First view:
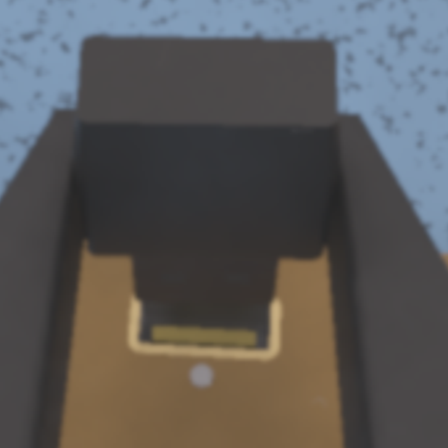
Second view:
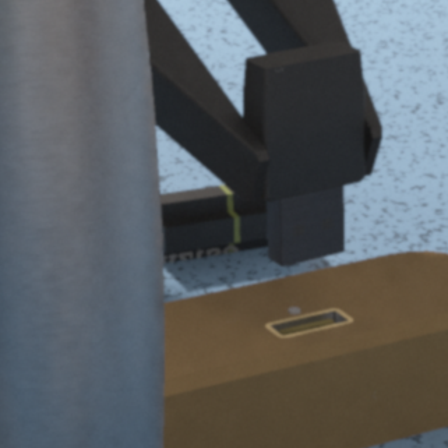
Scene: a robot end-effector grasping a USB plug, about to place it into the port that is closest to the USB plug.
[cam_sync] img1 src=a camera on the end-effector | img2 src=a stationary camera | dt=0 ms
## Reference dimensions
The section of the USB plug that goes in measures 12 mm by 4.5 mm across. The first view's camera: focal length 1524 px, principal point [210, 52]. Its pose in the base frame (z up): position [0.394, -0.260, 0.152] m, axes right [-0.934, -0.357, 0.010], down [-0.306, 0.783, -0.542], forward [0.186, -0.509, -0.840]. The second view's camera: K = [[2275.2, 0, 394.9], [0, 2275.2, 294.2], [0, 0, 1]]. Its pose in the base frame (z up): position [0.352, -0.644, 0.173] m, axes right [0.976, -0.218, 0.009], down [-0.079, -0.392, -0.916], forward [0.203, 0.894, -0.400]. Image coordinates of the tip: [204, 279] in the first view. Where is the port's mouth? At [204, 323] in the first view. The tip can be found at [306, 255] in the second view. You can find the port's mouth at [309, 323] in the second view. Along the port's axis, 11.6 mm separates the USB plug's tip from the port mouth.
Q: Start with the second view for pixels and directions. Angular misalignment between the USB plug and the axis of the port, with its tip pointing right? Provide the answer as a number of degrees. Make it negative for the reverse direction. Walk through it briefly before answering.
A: Tip at [306, 255]
30 mm back along its center line: [303, 77]
If it were straight, that would be at [305, 78]
The difference has a component of 1.6 px left
At about 6.42 px/mm, that's 1.6 / 6.42 = 0.2 mm
Its top leans asin(0.2 / 30) = 0° that way
Answer: 0
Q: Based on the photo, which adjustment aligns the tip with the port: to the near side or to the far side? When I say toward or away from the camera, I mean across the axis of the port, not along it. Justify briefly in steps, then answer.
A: The second view: tip at [306, 255], port at [309, 323]
The first view: tip at [204, 279], port at [204, 323]
Let g be the gap along the axis, d the offset away from the second view's camera, and s the offset to the right in the second view
s ≈ -0.4 mm
In the second view it looks 10.9 mm out along the axis: 0.91 g + 0.41 d = 10.9
In the first view it looks 3.7 mm out along the axis: 0.39 g - 0.79 d + 0.47 s = 3.7
Solving: g = 11.6 mm, d = 0.8 mm
Answer: near side
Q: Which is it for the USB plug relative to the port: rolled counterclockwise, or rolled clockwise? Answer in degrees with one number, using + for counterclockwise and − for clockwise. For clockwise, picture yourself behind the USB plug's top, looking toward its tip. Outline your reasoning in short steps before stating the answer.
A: Across its tip, its midline runs from [274, 263] to [338, 248]
Matched to the port, that would run from [273, 262] to [339, 248]
So it's rolled about 2° counterclockwise
Answer: 2
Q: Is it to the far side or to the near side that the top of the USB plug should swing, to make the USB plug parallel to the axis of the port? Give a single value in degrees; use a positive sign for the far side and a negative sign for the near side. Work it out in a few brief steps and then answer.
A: If it were straight, the USB plug would be seen about 67° from end-on
It's seen about 68° from end-on
Its top leans 68 - 67 = 1° to the far side, so its tip points to the near side
Answer: -1
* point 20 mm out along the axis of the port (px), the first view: [206, 227]
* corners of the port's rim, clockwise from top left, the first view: [140, 295], [271, 303], [270, 351], [136, 344]
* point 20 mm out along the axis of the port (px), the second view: [308, 208]
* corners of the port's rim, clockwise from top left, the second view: [269, 325], [335, 310], [349, 320], [282, 336]
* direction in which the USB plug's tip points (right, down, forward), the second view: [0.00, 0.92, 0.39]
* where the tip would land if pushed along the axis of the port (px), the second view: [307, 321]
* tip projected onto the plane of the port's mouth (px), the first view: [203, 332]
